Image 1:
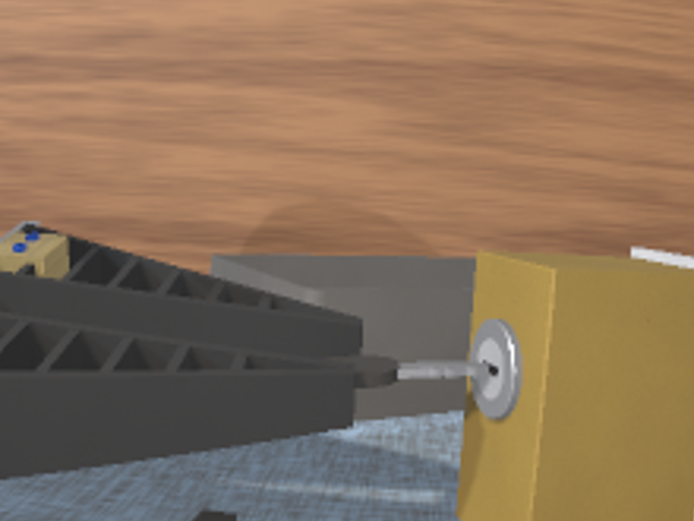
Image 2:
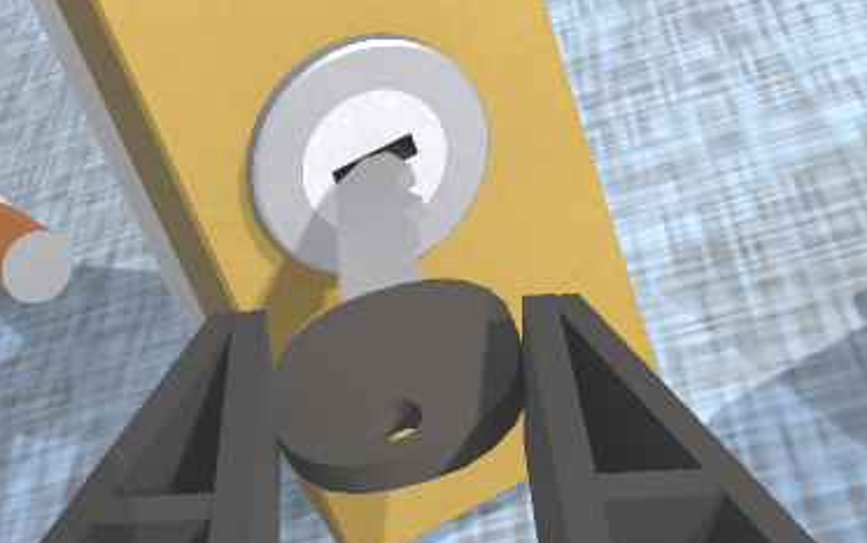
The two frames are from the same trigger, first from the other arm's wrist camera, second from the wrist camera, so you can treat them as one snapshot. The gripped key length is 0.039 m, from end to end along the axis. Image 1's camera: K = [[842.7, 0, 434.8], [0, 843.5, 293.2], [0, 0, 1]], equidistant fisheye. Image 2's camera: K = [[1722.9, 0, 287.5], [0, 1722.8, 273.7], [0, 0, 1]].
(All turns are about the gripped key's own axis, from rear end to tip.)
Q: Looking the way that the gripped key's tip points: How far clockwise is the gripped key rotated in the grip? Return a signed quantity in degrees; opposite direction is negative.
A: -15
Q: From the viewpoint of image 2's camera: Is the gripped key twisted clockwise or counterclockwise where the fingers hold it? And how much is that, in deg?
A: counterclockwise, 15 degrees
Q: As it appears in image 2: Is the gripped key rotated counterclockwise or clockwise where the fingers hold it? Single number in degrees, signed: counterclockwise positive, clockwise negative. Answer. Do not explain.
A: 15
